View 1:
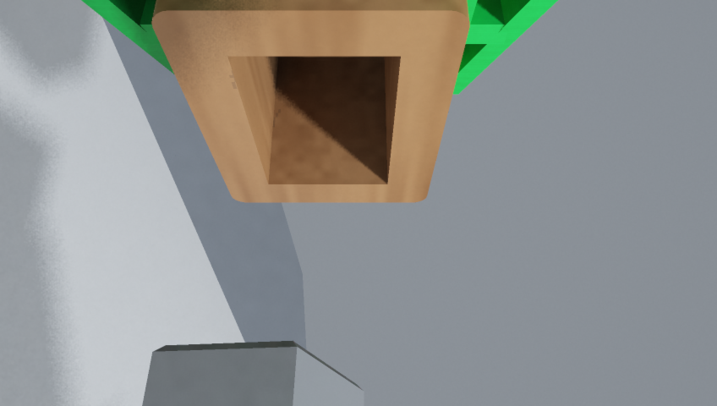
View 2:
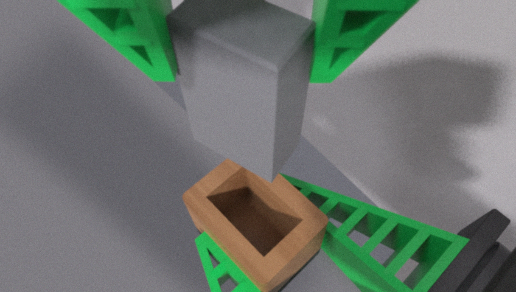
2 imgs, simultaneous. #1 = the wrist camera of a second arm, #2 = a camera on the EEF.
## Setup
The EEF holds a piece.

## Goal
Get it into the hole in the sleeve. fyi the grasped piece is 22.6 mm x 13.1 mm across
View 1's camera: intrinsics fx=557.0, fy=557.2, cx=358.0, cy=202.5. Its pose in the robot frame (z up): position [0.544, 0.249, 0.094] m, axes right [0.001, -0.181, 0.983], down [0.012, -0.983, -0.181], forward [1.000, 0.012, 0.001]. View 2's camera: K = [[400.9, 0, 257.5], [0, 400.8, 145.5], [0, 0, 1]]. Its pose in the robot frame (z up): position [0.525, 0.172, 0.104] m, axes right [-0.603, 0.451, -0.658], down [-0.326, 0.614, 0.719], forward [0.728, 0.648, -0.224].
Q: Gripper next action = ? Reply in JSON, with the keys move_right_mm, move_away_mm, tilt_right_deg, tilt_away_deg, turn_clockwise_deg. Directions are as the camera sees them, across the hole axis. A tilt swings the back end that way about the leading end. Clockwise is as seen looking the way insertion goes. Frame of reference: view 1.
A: {"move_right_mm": 3.8, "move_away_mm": -6.0, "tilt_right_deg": 2, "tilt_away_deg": 2, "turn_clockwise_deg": 14}

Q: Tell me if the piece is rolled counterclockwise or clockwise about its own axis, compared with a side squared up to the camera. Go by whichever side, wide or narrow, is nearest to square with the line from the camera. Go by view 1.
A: Counterclockwise

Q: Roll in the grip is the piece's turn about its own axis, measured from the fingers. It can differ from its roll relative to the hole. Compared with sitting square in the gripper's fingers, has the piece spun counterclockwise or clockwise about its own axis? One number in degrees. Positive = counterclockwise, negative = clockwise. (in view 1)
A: -32

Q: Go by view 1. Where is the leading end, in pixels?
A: [274, 367]

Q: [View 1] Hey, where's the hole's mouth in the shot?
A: [322, 132]

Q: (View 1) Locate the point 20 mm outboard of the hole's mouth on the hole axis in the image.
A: [316, 310]

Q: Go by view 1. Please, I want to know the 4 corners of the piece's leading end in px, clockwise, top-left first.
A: [165, 345], [292, 340], [357, 384], [262, 386]

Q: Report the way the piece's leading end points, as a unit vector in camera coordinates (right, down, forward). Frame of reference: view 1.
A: [0.02, -0.89, 0.46]

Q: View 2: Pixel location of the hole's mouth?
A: [253, 207]

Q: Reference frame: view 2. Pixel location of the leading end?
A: [246, 142]

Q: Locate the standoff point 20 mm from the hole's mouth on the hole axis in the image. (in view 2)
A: [249, 175]

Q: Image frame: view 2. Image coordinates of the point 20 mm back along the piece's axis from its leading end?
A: [244, 91]

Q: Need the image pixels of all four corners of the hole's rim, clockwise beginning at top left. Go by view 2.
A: [205, 196], [244, 164], [303, 219], [263, 257]

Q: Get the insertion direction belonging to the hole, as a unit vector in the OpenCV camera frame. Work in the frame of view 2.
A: [0.04, 0.53, 0.85]

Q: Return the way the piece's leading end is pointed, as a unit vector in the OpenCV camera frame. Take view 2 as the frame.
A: [0.00, 0.53, 0.85]

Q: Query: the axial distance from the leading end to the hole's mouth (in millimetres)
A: 24.4

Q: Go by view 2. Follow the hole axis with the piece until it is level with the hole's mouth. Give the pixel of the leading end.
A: [252, 186]

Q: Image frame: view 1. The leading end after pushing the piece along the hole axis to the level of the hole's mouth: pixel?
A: [287, 157]
